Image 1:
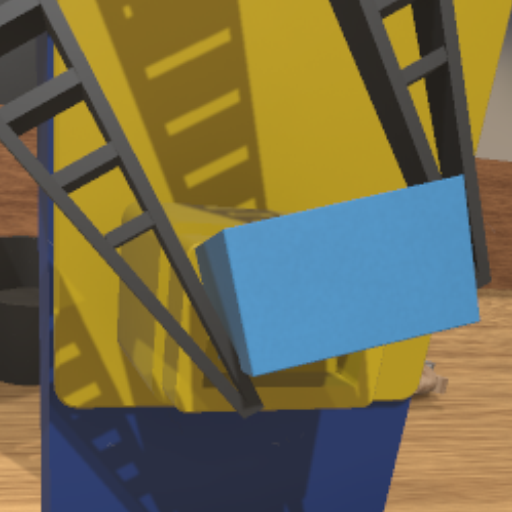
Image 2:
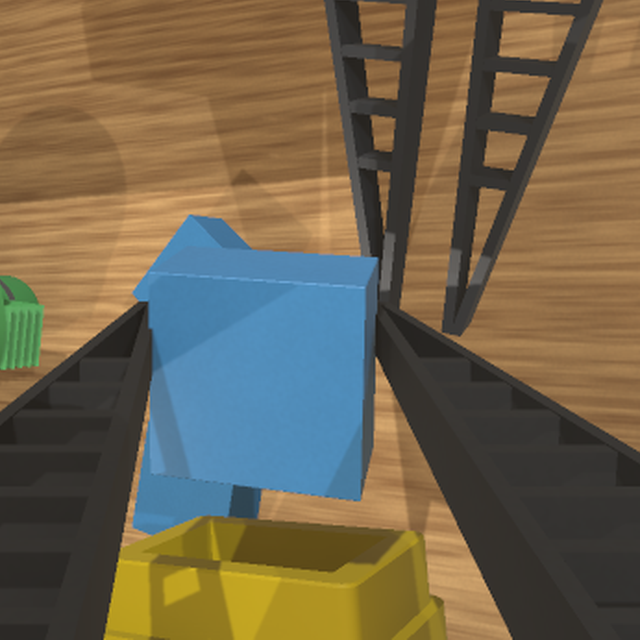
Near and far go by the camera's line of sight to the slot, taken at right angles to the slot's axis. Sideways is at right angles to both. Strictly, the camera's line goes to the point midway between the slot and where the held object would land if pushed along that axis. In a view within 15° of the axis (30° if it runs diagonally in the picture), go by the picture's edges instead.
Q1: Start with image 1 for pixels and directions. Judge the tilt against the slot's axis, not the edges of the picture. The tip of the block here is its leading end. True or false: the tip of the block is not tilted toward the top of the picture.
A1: True

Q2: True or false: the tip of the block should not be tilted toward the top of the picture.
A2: False

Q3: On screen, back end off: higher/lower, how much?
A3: Higher, 7°

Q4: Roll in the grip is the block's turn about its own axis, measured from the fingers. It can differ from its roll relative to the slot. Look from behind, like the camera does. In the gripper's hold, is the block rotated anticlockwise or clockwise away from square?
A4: It's rotated clockwise by 15 degrees.

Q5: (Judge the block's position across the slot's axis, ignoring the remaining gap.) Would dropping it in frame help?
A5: Yes

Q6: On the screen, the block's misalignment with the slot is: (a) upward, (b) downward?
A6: (a) upward

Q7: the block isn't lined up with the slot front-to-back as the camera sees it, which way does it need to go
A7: back, away from the camera

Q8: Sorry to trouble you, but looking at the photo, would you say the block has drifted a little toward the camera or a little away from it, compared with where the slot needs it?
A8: toward

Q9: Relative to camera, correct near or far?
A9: Far

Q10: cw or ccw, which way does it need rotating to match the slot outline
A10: cw

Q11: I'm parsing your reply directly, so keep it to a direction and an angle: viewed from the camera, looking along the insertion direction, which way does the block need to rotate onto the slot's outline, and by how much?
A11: clockwise 15°

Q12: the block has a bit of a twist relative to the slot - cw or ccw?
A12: ccw

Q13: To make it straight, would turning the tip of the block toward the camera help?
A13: Yes
